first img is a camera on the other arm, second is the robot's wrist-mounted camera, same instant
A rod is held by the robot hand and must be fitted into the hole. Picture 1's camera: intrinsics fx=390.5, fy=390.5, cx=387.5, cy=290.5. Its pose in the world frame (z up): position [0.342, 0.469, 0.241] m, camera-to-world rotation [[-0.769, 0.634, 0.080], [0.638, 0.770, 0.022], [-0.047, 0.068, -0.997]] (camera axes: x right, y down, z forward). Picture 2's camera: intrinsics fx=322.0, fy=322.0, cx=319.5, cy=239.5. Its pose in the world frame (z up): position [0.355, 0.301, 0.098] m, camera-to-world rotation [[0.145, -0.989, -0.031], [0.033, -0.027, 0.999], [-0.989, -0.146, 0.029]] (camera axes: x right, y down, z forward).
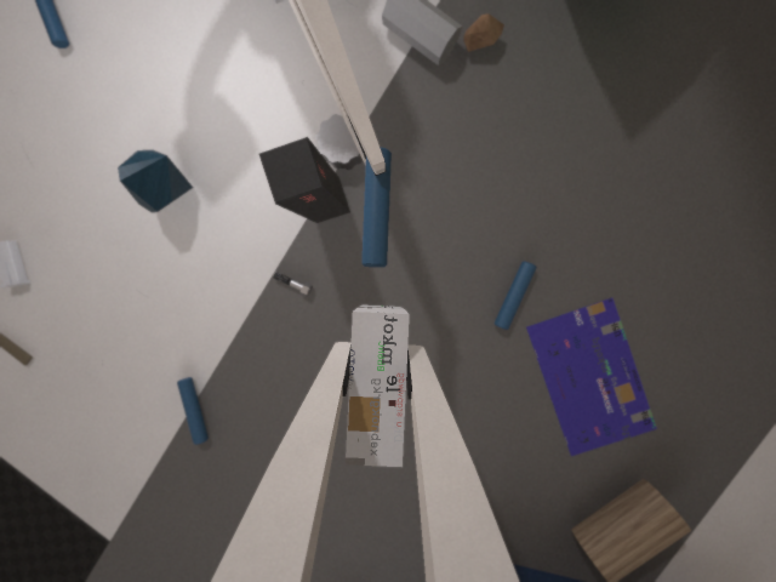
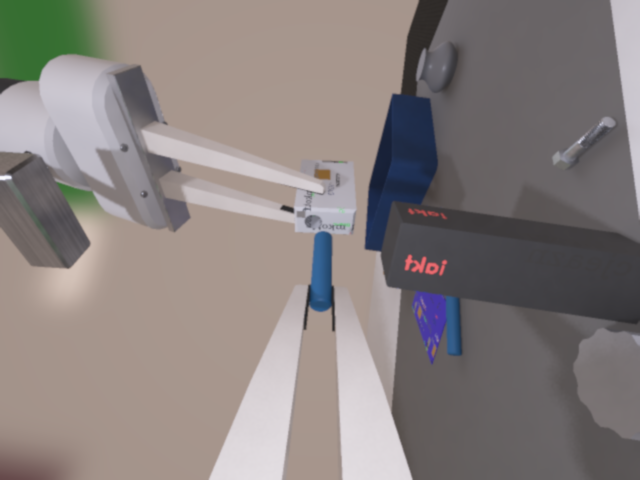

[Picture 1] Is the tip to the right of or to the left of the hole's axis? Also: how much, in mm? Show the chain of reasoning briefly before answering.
Tip at (374, 266), hole at (380, 307)
Gap along the axis ≈ 14.3 mm
Pushed straight in, it lands at (372, 306)
Its miss has a component of 7.6 px to the left
Scale that way ≈ 2.85 px/mm
Offset = 7.6 / 2.85 = 2.7 mm
So: 2.7 mm left
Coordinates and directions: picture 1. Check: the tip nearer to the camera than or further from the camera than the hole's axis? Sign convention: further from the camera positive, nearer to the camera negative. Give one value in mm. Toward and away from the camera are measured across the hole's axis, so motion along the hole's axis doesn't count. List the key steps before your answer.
Picture 1: tip at (374, 266), hole at (380, 307)
Picture 2: tip at (323, 236), hole at (313, 221)
Let g be the gap along the axis, d the offset away from picture 1's camera, and s the offset to the right in picture 1
s ≈ -2.7 mm
In picture 1 it looks 14.5 mm out along the axis: 1.0 g + 0.03 d = 14.5
In picture 2 it looks 5.6 mm across the axis (right is positive): 1.0 d + 0.06 s = 5.6
Solving: g = 14.3 mm, d = 5.8 mm
So: +5.8
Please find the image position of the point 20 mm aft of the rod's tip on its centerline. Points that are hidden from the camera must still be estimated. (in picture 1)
(376, 211)
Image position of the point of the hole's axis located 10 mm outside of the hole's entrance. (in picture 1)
(381, 278)
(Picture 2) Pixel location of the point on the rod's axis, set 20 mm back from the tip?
(322, 266)
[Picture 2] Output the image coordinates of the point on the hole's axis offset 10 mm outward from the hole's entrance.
(312, 234)
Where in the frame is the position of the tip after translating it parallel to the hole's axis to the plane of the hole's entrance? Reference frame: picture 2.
(324, 218)
